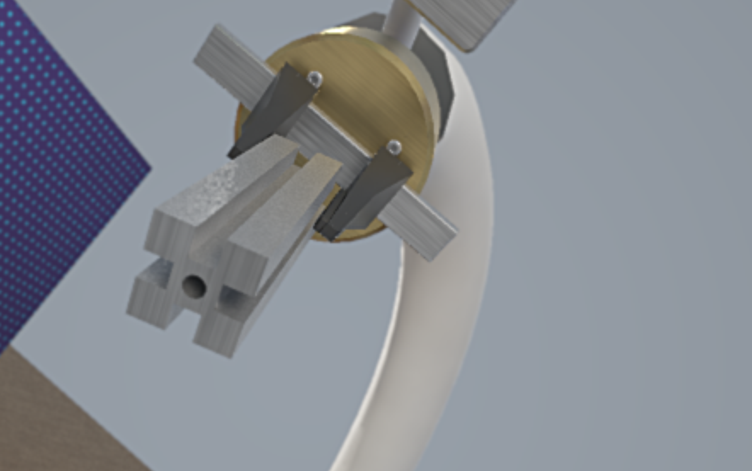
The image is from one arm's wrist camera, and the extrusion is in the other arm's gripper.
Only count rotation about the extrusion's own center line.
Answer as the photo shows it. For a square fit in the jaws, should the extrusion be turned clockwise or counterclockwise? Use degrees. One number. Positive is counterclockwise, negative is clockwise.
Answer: -17
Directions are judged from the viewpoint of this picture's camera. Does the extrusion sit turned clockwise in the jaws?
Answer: no
